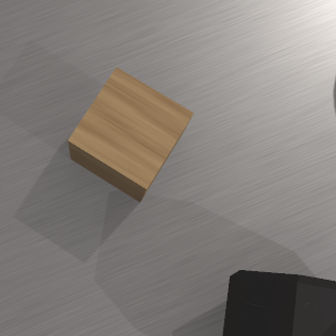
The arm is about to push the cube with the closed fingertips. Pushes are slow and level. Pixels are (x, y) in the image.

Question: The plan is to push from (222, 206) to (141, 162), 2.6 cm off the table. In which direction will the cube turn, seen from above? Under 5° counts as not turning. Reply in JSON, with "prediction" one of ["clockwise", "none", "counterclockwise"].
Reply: {"prediction": "clockwise"}

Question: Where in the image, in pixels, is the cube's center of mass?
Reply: (128, 137)

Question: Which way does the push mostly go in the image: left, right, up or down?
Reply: left
